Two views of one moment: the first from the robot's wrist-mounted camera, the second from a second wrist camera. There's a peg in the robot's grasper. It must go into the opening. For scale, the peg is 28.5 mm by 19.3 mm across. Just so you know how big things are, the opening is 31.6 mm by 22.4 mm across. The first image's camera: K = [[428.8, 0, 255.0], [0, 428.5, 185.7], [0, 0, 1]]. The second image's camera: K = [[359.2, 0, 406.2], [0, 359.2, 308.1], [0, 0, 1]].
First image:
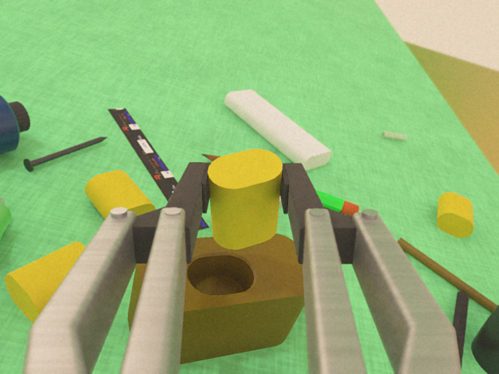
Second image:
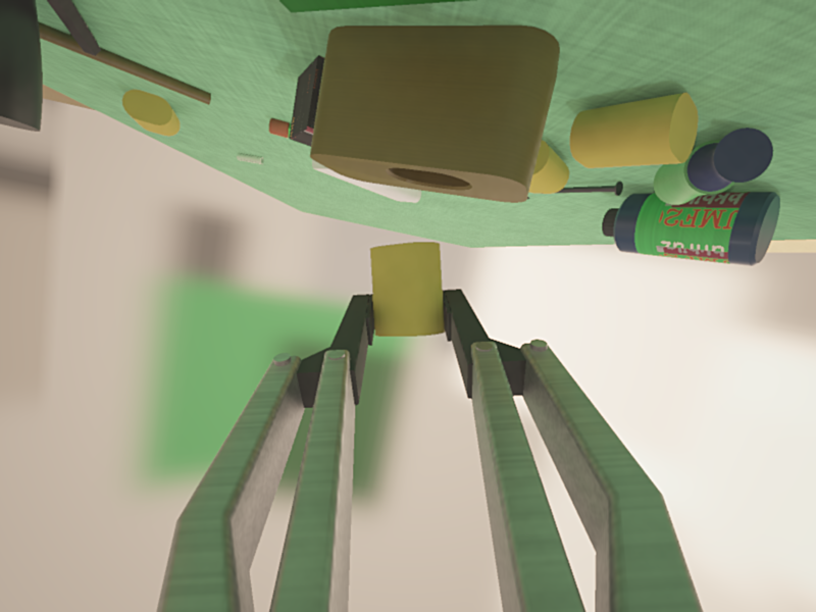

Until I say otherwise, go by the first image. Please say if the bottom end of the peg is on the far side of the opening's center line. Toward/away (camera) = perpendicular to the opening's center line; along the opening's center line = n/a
yes
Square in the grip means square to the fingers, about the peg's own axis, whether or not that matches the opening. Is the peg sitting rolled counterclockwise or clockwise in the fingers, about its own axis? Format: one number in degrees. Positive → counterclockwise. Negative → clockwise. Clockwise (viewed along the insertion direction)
22
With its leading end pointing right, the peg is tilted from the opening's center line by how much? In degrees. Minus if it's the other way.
13
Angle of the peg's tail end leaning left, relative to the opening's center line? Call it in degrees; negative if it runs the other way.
13
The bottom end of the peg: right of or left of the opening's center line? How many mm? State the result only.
3.0 mm right
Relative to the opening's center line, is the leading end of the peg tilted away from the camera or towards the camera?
away
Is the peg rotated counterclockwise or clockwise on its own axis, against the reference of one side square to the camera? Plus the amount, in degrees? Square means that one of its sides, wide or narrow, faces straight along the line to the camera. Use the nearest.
22 deg counterclockwise
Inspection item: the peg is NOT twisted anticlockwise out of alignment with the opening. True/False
False
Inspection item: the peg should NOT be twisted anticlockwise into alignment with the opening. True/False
True
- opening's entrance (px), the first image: [221, 272]
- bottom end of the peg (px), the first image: [245, 228]
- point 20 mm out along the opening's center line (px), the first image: [232, 242]
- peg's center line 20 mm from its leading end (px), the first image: [245, 195]
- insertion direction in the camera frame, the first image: [-0.27, 0.77, 0.58]
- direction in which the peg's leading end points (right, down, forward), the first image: [-0.02, 0.72, 0.69]
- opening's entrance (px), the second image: [428, 179]
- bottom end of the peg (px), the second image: [404, 246]
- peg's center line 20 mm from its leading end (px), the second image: [407, 297]
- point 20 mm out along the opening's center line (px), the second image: [417, 232]
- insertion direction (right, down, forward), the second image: [0.20, -0.97, -0.14]
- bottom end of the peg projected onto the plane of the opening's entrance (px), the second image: [417, 179]
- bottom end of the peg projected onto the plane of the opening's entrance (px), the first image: [230, 268]
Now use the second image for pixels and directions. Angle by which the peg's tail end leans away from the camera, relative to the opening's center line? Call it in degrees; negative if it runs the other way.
-6
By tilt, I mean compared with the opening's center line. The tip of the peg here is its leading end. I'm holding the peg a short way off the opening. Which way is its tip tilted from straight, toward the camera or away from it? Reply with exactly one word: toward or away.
away
